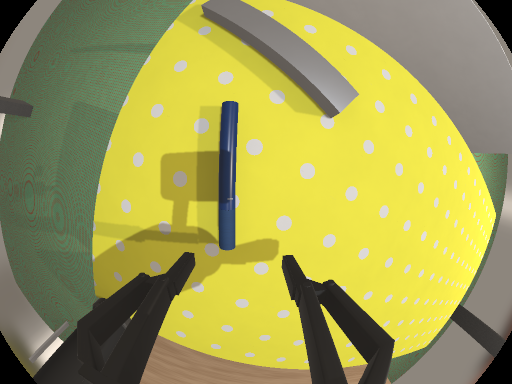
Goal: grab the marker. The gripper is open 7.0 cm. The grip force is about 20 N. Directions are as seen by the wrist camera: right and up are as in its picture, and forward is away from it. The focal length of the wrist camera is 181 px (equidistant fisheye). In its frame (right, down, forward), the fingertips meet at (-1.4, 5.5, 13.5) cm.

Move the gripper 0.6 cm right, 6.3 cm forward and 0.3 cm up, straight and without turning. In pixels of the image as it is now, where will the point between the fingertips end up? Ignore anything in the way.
(248, 237)

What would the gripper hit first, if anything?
The table

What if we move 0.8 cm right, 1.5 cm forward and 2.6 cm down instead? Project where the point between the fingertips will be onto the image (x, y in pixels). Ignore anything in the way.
(249, 281)

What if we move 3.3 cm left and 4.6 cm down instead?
(203, 304)
